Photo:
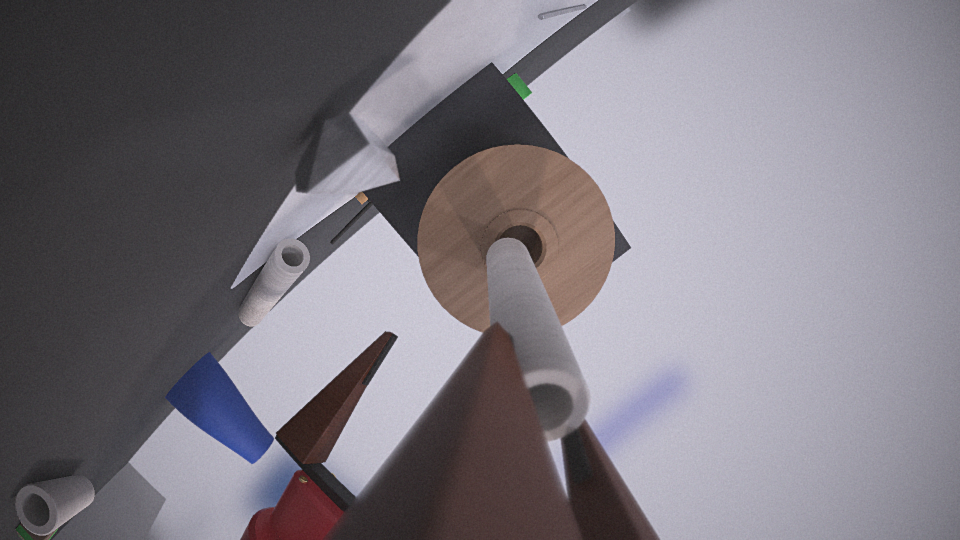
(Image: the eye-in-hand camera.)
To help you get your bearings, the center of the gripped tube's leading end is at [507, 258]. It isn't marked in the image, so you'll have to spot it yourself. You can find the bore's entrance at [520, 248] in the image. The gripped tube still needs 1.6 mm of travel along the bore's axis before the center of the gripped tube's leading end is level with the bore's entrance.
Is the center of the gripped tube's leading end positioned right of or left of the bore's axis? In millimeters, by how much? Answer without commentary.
left, 7.4 mm
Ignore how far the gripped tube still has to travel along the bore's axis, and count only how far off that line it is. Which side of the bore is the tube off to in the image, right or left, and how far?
Left, 7.4 mm
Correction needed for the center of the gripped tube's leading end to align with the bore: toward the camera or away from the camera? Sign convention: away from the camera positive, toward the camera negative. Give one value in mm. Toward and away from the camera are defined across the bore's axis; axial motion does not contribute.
-2.6
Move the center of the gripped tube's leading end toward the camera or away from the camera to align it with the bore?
toward
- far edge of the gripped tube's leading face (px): [514, 278]
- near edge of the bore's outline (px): [513, 227]
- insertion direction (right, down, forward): [0.00, -0.29, 0.96]
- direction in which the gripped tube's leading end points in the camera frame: [0.00, -0.29, 0.96]
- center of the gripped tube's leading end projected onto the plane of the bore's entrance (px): [507, 257]
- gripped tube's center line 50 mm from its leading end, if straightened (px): [516, 294]
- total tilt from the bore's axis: 0°
